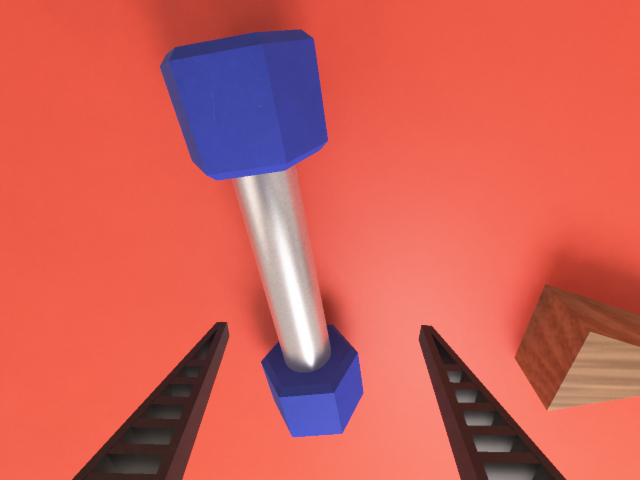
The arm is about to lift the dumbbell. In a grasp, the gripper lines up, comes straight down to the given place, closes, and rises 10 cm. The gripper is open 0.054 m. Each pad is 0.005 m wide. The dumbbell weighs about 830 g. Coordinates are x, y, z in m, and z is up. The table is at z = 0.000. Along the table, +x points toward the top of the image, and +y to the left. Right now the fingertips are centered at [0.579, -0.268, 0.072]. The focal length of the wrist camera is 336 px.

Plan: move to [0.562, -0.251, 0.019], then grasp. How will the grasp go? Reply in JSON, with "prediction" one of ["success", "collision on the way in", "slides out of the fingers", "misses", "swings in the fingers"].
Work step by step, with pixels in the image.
Open fingertips: [226, 272] and [347, 274]
Their height above the table: 0.019 m
Way in: clear.
The fingers overlap it by 0.015 m from their tips.
Width at the pads: 0.024 m
Once gripped, the pads press on it about 10° from head-on.
Weight: about 830 g
Center of mass: [288, 271], 0.003 m horizontally from the middle of where it's gripped
The pads can hold that.
Answer: {"prediction": "success"}
